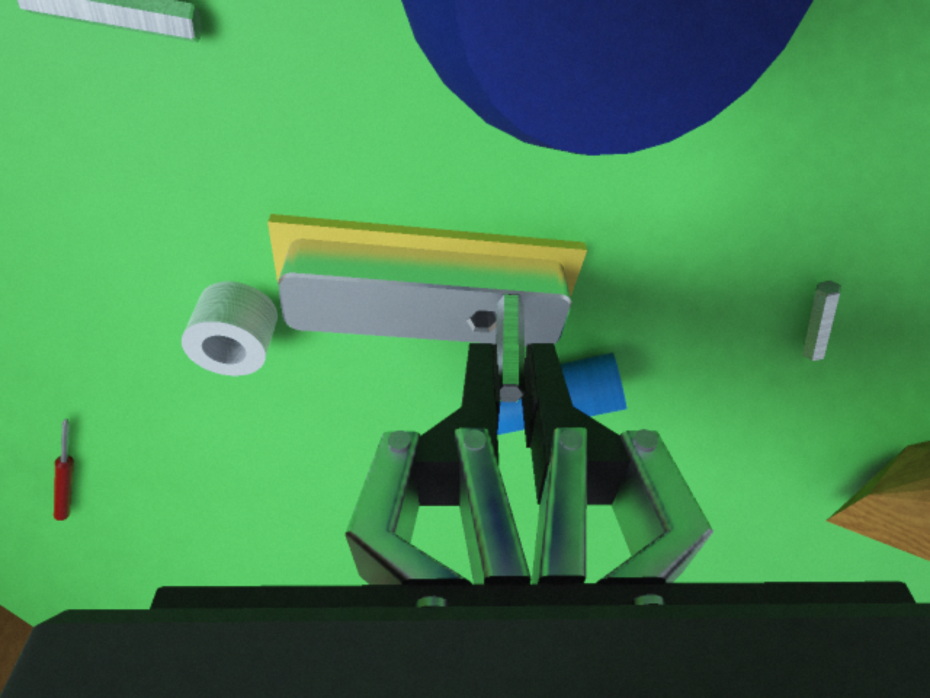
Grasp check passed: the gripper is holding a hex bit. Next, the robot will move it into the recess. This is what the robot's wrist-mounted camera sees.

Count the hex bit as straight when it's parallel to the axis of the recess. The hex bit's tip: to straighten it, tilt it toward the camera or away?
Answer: Toward, by 3°.

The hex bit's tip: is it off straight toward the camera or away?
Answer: Away, by 3°.

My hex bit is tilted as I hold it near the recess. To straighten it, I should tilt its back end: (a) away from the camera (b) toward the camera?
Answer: a

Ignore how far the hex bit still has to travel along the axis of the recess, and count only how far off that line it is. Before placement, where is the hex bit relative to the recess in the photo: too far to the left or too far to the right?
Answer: It's too far to the right.

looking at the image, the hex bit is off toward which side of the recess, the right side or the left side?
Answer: the right side

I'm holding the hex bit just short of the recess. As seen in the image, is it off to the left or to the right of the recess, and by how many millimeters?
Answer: To the right, 8 mm

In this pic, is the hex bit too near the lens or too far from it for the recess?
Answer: Too near

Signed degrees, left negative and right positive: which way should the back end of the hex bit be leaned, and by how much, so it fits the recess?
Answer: +5°

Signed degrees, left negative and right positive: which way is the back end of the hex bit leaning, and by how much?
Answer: -5°
